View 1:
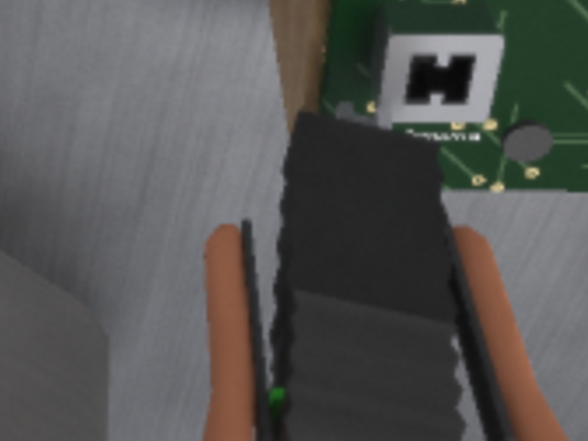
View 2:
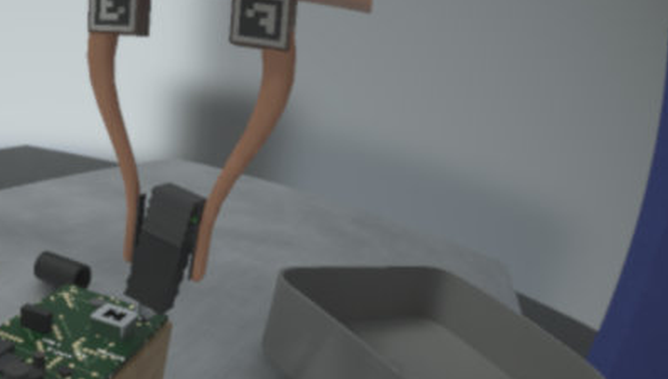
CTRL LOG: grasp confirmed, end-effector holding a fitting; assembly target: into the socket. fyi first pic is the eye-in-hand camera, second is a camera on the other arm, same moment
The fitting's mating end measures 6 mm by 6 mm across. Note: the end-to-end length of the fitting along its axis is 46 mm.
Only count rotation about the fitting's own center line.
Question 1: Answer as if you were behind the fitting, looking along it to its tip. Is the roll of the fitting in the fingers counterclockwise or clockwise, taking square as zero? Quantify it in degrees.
clockwise, 6.9 degrees

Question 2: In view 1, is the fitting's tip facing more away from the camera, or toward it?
away
